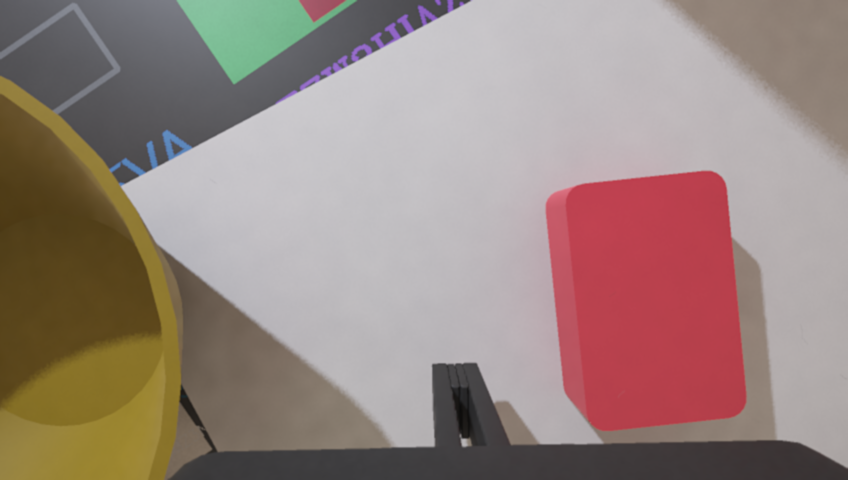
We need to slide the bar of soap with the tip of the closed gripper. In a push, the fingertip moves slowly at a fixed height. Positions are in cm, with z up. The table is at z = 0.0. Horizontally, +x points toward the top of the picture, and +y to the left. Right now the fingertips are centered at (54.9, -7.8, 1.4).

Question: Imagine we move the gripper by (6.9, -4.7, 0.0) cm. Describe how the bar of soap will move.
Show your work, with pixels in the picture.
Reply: The push goes from (455, 386) to (594, 181).
In the picture, it goes mostly up.
The center of mass is at (638, 296).
The push's line passes left of the center of mass.
Pushing up, left of the center of mass, turns it clockwise.
Answer: It slides, and turns clockwise by about 20° (seen from above).

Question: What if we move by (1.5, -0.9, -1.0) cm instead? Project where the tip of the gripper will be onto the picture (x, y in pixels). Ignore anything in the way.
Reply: (477, 335)

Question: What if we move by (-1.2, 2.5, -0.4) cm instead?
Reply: (383, 417)
